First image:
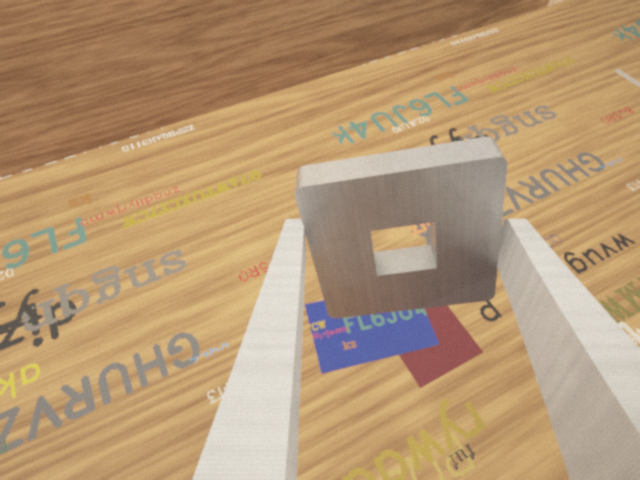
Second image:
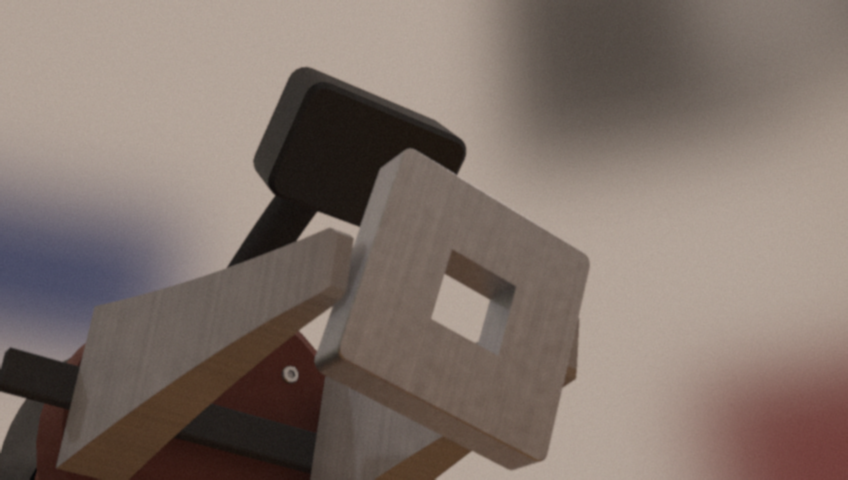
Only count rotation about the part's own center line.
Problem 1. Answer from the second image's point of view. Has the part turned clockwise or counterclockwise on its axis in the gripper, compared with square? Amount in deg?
10.4 degrees clockwise
